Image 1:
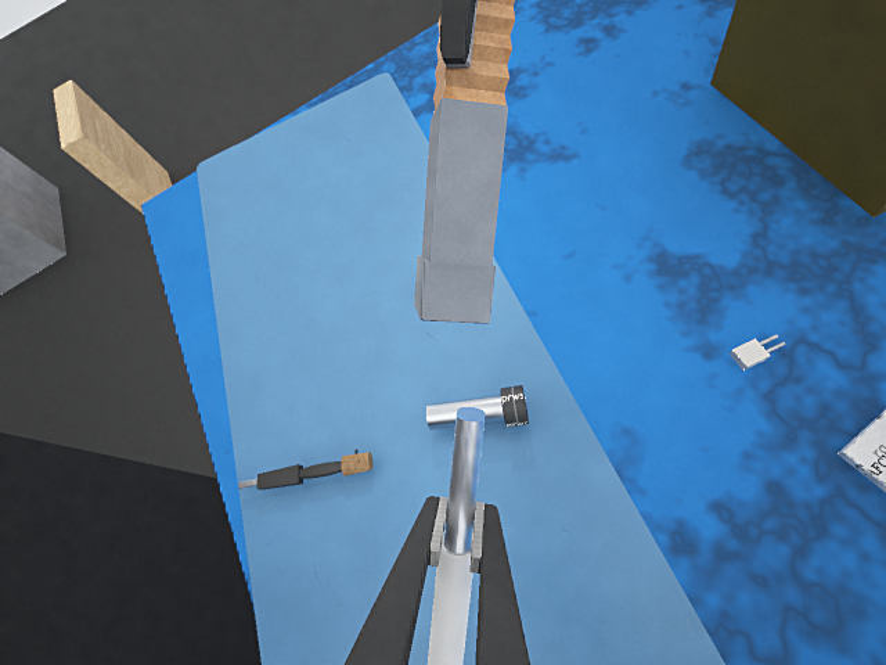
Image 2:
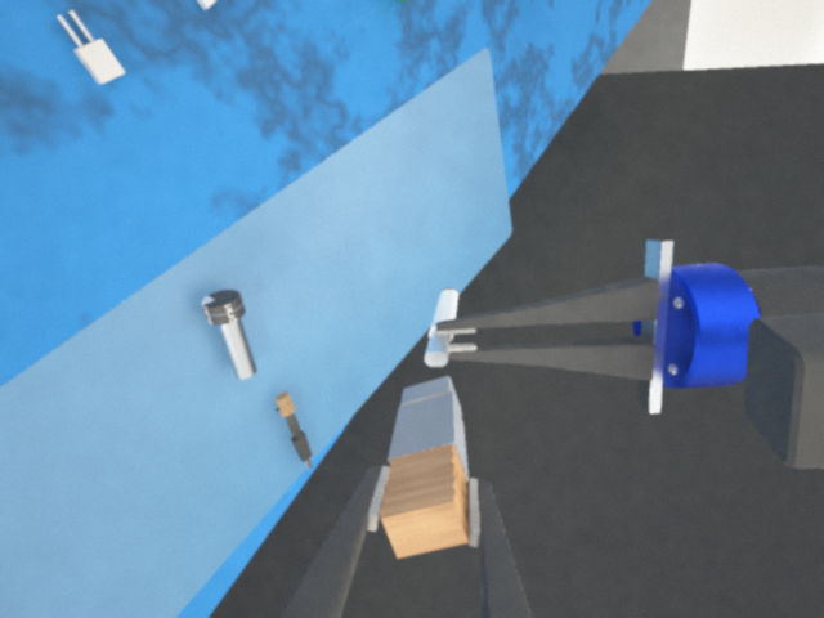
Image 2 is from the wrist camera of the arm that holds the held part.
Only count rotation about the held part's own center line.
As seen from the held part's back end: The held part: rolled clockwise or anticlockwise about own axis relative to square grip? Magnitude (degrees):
Anticlockwise, 23°
